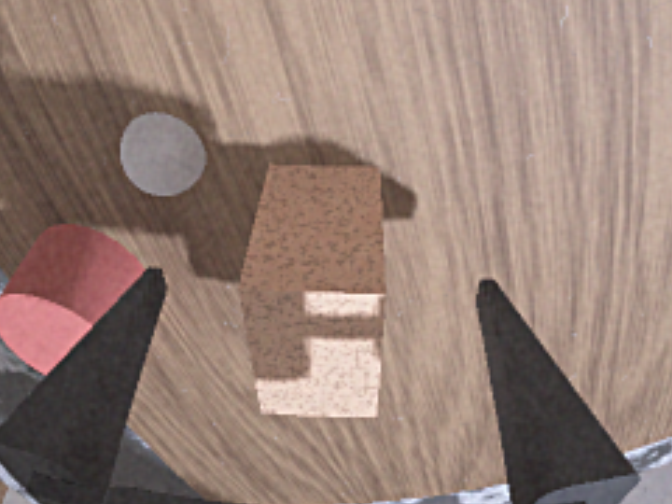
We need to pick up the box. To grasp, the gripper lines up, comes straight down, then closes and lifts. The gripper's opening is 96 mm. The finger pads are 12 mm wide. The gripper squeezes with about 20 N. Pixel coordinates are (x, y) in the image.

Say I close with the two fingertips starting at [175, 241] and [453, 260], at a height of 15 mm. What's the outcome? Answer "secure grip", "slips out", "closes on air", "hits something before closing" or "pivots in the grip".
secure grip
